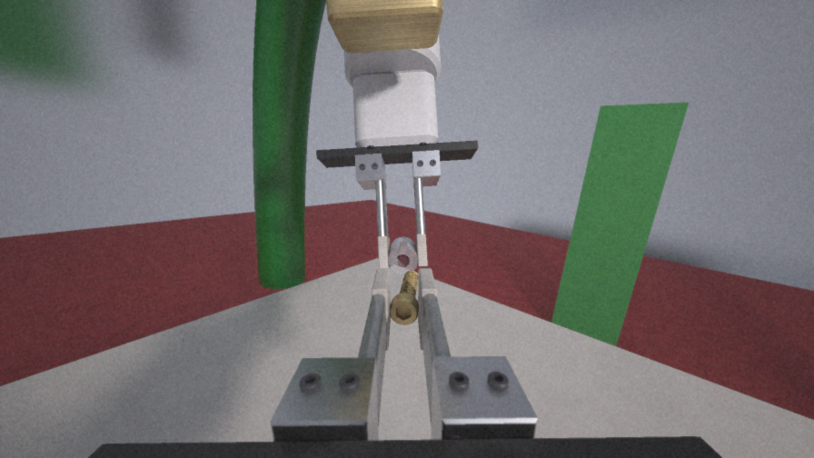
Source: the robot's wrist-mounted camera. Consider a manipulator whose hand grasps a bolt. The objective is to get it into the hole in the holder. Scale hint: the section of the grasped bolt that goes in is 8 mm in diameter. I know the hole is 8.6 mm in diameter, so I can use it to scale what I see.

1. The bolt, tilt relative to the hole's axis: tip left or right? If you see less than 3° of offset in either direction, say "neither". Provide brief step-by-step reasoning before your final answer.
Tip at (411, 277)
30 mm back along its center line: (405, 304)
If it were straight, that would be at (412, 303)
The difference has a component of 7.4 px left
At about 2.29 px/mm, that's 7.4 / 2.29 = 3.2 mm
Its tail end leans asin(3.2 / 30) = 6° that way, so its tip points right
Final answer: right

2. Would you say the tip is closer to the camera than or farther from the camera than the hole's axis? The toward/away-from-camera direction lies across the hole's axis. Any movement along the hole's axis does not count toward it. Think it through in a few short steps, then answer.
Tip at (411, 277), hole at (402, 261)
Gap along the axis ≈ 23.8 mm
Pushed straight in, it lands at (410, 262)
Its miss has a component of 1.6 px farther from the camera
Scale that way ≈ 1.53 px/mm
Offset = 1.6 / 1.53 = 1.0 mm
Final answer: farther
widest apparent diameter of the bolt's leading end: 14 px
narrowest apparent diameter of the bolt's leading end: 13 px
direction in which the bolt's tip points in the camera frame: [0.11, -0.24, 0.97]
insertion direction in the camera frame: [0.00, -0.21, 0.98]
